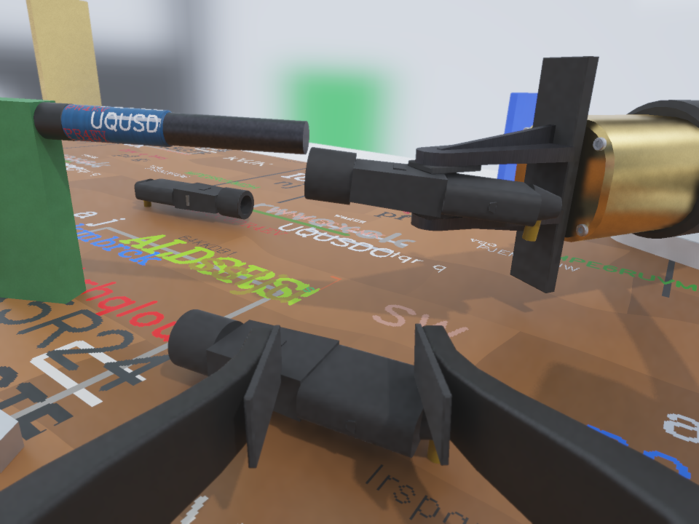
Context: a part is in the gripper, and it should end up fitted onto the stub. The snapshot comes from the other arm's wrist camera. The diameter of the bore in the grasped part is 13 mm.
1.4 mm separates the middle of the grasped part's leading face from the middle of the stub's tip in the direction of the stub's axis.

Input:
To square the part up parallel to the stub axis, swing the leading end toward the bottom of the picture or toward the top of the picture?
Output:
down

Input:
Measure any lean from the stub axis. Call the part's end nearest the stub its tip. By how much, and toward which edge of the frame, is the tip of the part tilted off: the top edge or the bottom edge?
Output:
4° toward the top edge

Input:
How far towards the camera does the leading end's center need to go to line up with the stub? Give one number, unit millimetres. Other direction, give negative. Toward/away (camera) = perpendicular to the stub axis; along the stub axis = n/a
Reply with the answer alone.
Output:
0.5

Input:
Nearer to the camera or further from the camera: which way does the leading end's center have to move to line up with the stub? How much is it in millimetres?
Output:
0.5 mm nearer

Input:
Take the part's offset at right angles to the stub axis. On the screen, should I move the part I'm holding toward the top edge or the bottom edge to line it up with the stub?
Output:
top

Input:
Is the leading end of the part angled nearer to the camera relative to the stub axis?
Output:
yes

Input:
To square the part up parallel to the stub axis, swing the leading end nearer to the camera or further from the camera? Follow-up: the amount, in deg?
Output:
3° further
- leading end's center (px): (308, 173)
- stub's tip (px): (306, 138)
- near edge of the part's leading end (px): (305, 173)
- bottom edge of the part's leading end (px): (305, 198)
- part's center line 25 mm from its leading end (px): (375, 182)
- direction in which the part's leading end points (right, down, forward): [-0.99, -0.14, 0.01]
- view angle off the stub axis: 79°
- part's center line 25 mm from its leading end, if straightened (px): (375, 177)
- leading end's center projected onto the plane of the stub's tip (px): (304, 172)
